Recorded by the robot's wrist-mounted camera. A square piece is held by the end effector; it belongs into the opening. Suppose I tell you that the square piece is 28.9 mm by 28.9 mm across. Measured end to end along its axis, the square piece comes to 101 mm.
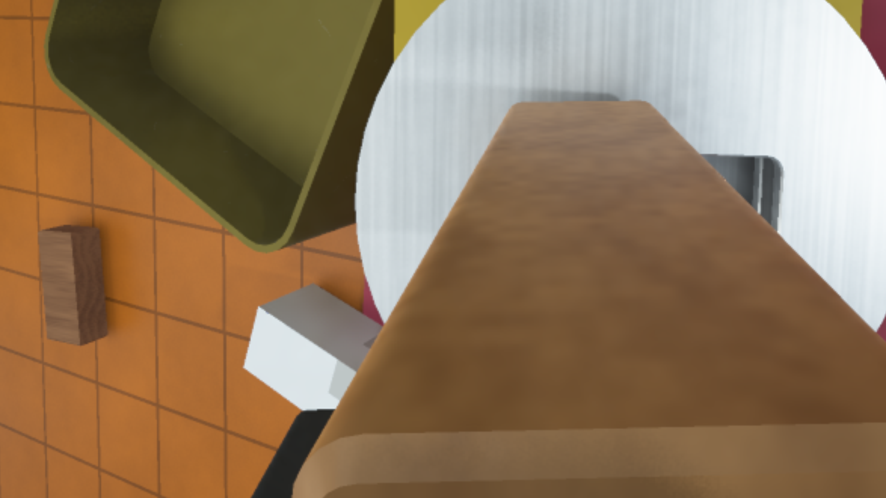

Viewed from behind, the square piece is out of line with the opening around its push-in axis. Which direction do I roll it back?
Clockwise
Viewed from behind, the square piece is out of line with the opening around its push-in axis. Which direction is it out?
Counterclockwise
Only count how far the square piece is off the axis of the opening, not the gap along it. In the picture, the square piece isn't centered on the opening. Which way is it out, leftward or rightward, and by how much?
Leftward, 27 mm
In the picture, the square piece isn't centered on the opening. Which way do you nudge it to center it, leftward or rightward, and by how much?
Rightward, 27 mm
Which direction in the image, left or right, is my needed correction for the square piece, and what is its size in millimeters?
Right, 27 mm
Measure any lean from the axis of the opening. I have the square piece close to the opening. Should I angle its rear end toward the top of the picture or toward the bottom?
Top
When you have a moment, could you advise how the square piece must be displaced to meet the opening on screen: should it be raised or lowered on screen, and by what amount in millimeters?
Lowered, 13 mm
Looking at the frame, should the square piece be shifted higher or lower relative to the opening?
Lower
